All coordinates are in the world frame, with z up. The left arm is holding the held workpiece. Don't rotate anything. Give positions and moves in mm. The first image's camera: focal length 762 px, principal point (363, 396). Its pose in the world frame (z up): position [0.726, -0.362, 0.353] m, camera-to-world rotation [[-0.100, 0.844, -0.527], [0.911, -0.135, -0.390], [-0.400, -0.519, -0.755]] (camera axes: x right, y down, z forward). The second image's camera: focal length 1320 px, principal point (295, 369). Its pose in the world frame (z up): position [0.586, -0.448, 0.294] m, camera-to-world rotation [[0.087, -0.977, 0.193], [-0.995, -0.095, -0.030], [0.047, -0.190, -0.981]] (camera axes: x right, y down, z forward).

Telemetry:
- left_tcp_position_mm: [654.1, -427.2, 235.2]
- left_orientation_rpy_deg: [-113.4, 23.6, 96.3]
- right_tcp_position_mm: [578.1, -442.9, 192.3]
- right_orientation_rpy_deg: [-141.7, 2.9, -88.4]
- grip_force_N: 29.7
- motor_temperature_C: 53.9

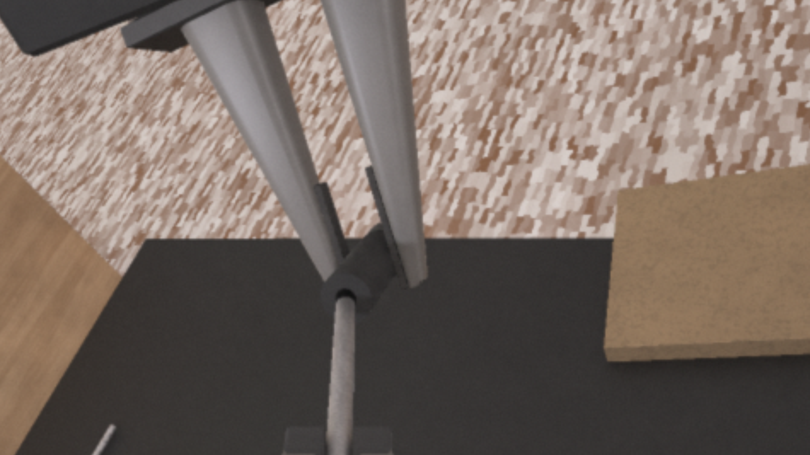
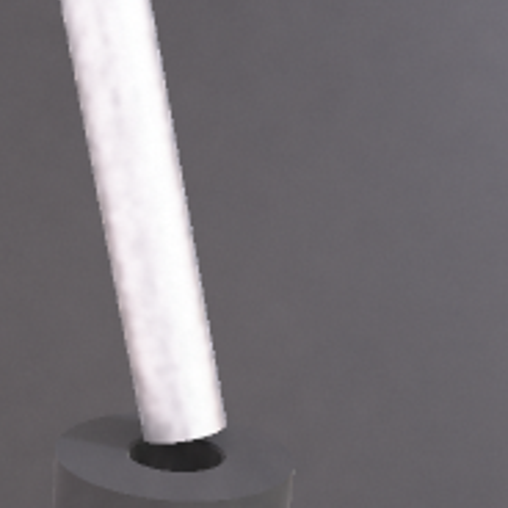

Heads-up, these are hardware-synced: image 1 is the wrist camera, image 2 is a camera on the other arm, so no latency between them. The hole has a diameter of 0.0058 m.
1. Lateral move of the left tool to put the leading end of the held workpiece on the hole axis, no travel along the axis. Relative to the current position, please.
[-0.8, 0.4, 1.4]
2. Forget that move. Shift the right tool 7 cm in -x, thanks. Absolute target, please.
[508.1, -442.9, 192.3]
